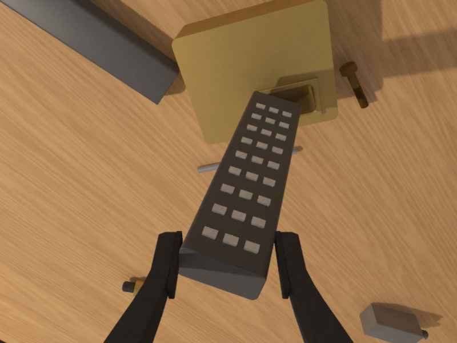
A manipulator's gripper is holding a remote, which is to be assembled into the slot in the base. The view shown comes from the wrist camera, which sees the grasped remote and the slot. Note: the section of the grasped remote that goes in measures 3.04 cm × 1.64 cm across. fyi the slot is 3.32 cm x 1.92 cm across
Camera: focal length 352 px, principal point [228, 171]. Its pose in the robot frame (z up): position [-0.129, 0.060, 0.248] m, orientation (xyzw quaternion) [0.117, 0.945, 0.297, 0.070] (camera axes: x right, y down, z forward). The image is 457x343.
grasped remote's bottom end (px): [274, 109]
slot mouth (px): [288, 104]
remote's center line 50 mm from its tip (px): [258, 155]
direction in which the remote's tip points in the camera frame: [0.25, -0.60, 0.76]
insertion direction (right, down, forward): [0.06, -0.58, 0.81]
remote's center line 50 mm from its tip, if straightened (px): [278, 153]
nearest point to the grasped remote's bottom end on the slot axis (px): [290, 114]
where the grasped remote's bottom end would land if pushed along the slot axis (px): [273, 99]
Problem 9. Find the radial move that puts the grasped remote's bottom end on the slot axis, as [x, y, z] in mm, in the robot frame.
[-9.1, 5.6, 0.0]
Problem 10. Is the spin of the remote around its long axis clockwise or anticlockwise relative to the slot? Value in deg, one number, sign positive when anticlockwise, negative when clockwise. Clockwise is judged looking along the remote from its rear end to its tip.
-27
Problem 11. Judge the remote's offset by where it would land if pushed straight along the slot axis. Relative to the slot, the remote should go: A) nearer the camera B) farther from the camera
B
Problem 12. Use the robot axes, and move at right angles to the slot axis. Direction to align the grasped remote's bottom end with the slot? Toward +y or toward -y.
+y
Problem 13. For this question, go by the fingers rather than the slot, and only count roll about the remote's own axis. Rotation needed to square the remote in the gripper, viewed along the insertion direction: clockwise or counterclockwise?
Counterclockwise
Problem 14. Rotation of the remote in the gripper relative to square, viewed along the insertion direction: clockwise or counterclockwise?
Clockwise
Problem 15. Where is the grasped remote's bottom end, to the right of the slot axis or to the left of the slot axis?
left
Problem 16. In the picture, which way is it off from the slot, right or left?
left
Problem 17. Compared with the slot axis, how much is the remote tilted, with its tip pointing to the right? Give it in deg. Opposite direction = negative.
11
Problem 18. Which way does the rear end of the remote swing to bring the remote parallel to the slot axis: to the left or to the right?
right
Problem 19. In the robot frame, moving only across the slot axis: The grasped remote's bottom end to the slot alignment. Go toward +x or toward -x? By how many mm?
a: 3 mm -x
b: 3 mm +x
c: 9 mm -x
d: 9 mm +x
c
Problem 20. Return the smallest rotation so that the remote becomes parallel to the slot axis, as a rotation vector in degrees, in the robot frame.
[0, -11, 0]
